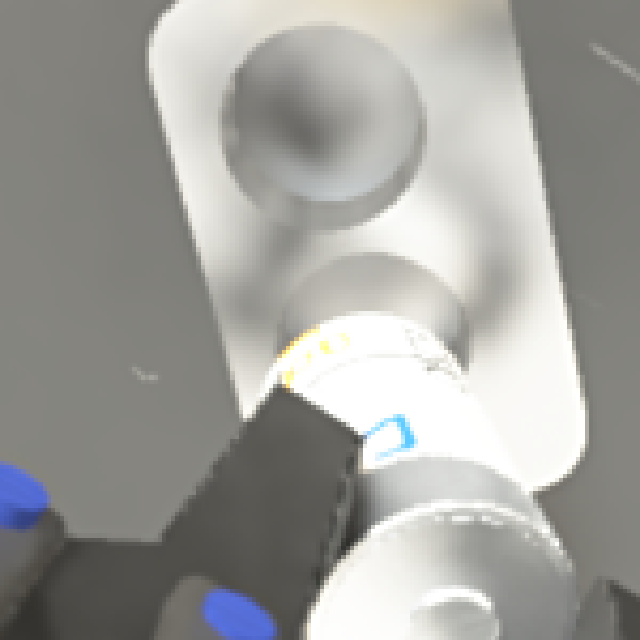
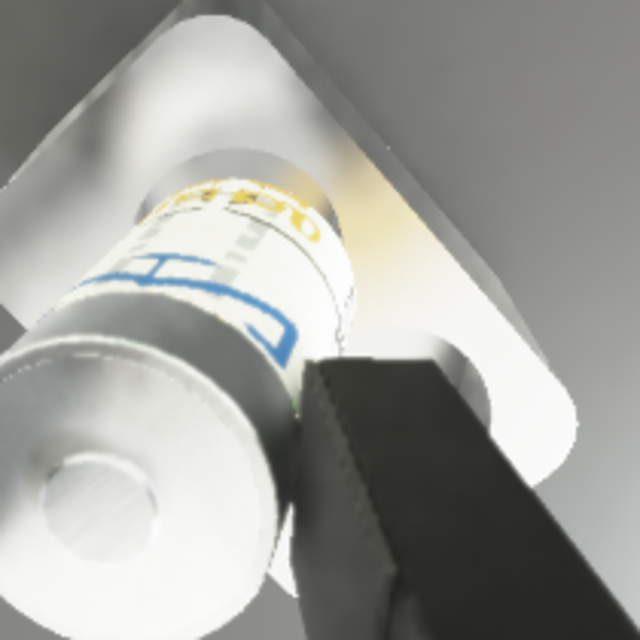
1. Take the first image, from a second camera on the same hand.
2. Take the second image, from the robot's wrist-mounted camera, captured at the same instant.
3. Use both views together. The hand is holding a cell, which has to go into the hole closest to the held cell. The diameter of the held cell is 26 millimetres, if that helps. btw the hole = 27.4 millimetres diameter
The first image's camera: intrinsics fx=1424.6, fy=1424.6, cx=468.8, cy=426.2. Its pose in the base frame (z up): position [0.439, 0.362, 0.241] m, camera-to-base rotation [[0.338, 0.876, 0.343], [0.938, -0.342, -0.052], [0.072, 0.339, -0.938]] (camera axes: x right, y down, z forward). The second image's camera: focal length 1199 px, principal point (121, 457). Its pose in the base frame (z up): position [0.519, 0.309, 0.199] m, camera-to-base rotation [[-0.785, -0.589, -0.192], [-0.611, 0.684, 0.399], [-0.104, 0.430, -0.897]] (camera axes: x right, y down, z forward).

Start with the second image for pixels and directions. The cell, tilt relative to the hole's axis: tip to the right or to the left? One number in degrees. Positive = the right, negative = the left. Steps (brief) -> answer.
Tip at (235, 296)
50 mm back along its center line: (103, 505)
If it were straight, that would be at (222, 511)
The difference has a component of 120.0 px to the left
At about 13.7 px/mm, that's 120.0 / 13.7 = 8.8 mm
Its tail end leans asin(8.8 / 50) = 10° that way, so its tip points to the right
So: +10
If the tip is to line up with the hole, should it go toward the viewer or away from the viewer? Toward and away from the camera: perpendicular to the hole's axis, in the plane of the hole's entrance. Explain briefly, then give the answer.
The second image: tip at (235, 296), hole at (234, 256)
The first image: tip at (363, 413), hole at (374, 348)
Let g be the gap along the axis, d the offset away from the second image's camera, and s the offset to the right in the second image
s ≈ 0.4 mm
In the second image it looks 4.3 mm out along the axis: 0.28 g + 0.96 d = 4.3
In the first image it looks 8.1 mm out along the axis: 0.29 g - 0.79 d - 0.54 s = 8.1
Solving: g = 22.8 mm, d = -2.2 mm
So: away
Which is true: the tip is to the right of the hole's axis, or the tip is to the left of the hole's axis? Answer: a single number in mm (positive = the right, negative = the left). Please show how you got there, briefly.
Tip at (235, 296), hole at (234, 256)
Gap along the axis ≈ 23.0 mm
Pushed straight in, it lands at (238, 240)
Its miss has a component of 3.3 px to the right
Scale that way ≈ 7.88 px/mm
Offset = 3.3 / 7.88 = 0.4 mm
So: +0.4
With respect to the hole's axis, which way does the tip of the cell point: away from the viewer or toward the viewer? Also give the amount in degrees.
toward, 1°
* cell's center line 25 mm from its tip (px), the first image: (400, 505)
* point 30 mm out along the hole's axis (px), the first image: (376, 419)
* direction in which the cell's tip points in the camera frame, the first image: [-0.22, -0.41, 0.88]
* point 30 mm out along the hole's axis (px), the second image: (229, 336)
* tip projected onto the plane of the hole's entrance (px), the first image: (363, 358)
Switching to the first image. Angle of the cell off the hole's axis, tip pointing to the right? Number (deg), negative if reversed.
-9
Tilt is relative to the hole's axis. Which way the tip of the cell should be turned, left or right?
It should be turned to the right.
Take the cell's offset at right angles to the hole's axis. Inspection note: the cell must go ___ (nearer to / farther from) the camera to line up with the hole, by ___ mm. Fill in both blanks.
Nearer to, 1.6 mm
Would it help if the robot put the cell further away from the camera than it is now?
No
